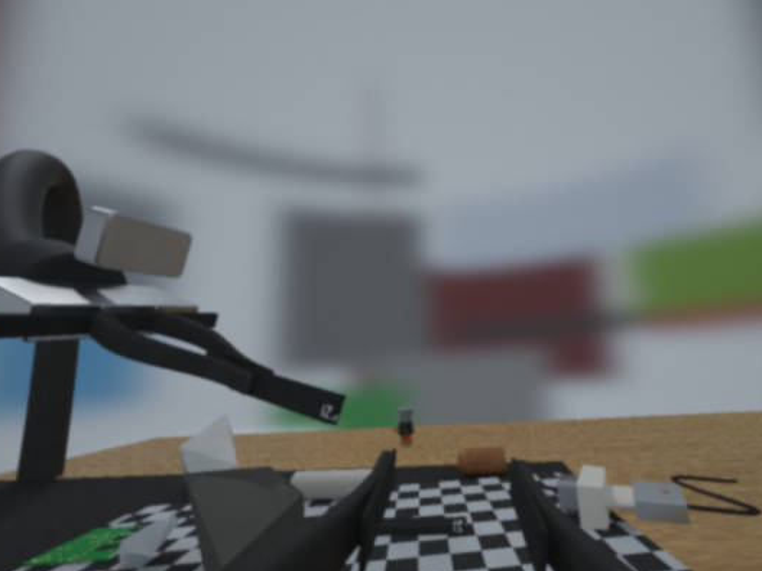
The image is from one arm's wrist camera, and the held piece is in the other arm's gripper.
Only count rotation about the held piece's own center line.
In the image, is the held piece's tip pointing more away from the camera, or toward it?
toward
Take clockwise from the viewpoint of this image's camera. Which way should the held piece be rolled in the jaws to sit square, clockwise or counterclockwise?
counterclockwise
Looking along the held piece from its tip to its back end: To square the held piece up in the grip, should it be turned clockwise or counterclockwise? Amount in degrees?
17.5° counterclockwise
